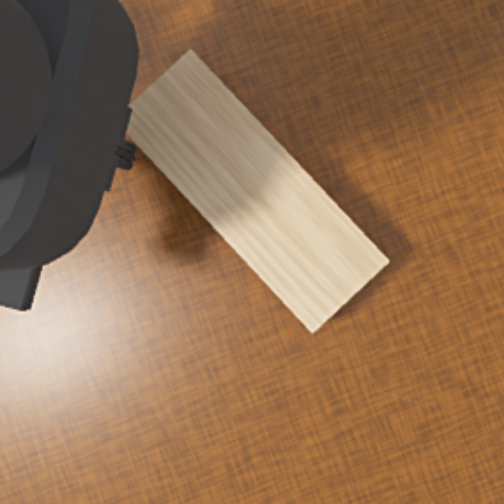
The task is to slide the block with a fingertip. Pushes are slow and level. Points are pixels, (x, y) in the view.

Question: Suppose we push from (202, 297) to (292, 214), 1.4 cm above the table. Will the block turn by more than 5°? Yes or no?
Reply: Yes
